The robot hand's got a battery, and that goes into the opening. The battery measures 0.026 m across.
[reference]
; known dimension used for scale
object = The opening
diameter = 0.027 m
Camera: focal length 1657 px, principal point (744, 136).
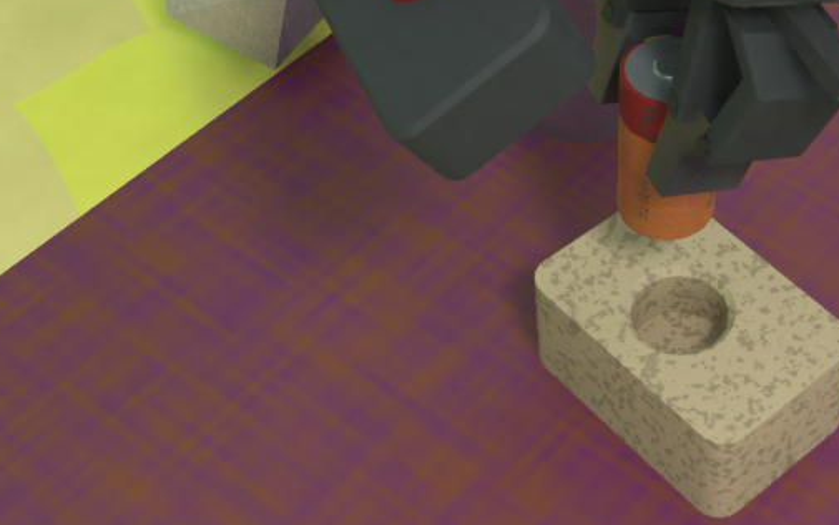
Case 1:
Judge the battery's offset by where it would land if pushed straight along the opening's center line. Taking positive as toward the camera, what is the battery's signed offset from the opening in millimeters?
-14.7 mm

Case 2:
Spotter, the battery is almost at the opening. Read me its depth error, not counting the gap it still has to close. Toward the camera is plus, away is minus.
-14.7 mm

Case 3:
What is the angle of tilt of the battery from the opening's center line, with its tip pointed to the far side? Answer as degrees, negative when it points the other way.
0

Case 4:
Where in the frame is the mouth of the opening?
(679, 309)

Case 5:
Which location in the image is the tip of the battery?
(665, 204)

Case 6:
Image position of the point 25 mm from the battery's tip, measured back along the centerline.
(668, 139)

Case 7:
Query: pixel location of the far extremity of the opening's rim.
(680, 271)

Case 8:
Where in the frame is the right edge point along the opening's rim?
(728, 310)

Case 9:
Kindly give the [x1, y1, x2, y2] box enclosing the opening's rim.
[630, 271, 728, 348]

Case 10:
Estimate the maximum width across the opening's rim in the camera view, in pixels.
98 px

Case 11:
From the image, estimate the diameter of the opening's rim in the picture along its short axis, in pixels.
77 px
